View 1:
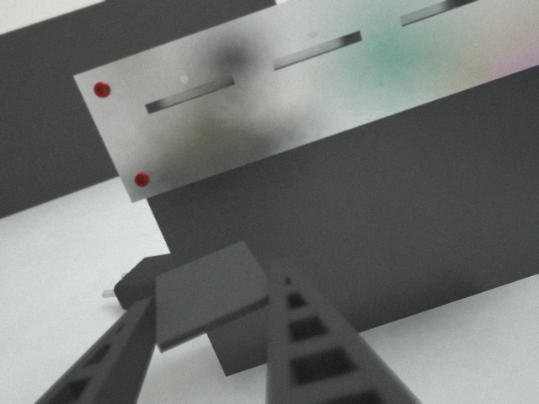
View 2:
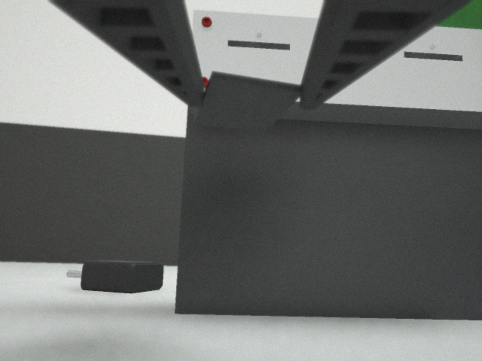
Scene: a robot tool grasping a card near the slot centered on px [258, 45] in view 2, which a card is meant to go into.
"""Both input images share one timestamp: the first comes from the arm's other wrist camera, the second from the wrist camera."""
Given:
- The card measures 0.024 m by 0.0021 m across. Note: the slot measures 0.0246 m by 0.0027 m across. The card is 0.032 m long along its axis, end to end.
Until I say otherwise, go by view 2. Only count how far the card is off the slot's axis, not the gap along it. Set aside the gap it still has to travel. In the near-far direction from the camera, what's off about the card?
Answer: It's too near the camera.
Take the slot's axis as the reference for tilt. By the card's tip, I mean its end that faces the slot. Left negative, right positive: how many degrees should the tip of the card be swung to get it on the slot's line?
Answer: 11°
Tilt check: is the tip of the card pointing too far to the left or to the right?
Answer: left
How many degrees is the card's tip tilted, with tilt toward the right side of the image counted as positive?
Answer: -11°
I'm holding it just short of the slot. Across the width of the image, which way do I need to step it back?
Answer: To the right.
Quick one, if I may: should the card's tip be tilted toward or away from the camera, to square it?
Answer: Away
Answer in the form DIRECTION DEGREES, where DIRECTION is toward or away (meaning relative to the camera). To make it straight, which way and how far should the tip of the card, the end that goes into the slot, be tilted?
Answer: away 2
